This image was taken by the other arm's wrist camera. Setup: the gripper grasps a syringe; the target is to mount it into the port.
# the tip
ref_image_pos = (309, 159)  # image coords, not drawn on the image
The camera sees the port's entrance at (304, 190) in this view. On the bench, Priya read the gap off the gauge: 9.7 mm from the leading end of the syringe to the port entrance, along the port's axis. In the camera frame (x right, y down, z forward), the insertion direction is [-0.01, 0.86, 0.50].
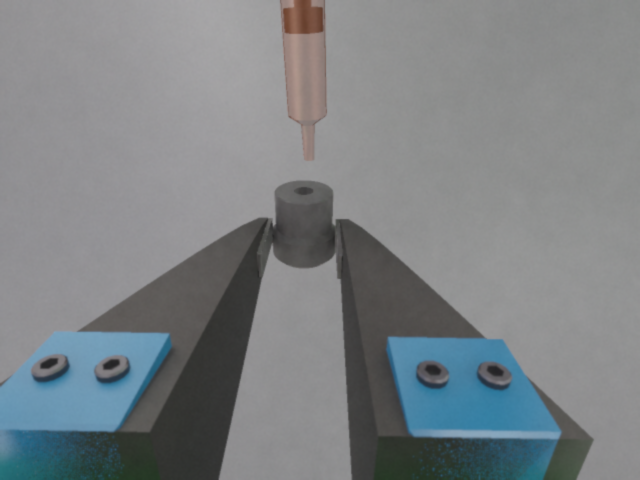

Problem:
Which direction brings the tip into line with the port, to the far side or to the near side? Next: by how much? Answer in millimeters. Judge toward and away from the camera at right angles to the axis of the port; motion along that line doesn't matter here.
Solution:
near side, 5.3 mm

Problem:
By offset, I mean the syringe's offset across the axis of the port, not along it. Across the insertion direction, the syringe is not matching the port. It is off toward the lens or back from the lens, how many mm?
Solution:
Back from the lens, 5.3 mm.

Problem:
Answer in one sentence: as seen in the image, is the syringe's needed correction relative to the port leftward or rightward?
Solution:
Its needed correction is leftward.

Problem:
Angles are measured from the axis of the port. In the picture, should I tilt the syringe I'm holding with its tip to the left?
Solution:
Yes

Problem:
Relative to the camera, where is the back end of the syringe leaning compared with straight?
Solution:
Toward the camera

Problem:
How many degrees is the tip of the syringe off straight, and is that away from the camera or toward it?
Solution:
3°, away from the camera

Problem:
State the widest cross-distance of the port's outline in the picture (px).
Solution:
20 px

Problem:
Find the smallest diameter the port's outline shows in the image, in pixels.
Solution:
8 px

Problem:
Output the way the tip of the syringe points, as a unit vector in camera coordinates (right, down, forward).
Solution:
[0.03, 0.83, 0.55]

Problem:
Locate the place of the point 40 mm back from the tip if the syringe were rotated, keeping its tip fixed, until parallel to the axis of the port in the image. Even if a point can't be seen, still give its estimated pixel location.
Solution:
(309, 28)

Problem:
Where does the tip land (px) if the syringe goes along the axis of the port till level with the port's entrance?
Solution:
(309, 185)
